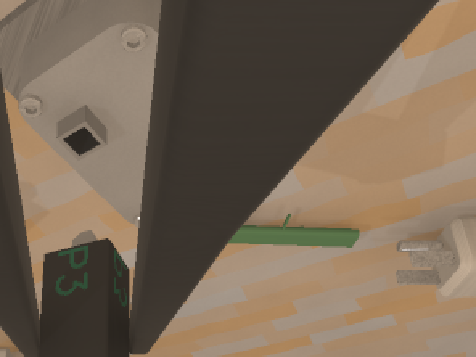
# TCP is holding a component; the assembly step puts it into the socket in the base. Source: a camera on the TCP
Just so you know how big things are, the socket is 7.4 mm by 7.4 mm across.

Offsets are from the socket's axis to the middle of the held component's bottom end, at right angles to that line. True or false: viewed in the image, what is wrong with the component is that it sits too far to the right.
True
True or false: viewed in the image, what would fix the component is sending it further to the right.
False
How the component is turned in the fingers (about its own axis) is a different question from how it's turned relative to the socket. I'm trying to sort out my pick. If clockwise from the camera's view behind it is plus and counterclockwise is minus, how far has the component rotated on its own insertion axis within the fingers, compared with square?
-23°
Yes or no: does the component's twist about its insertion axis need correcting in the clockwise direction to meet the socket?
No
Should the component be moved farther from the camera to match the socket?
No
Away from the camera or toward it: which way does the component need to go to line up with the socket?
toward
